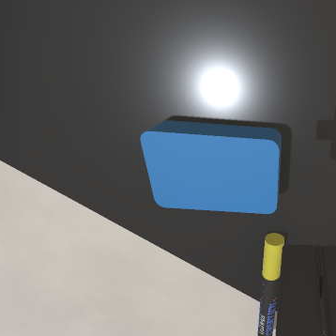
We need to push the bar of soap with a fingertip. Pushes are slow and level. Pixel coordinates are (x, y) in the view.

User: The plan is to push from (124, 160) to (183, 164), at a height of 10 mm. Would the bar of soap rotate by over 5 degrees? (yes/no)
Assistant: no
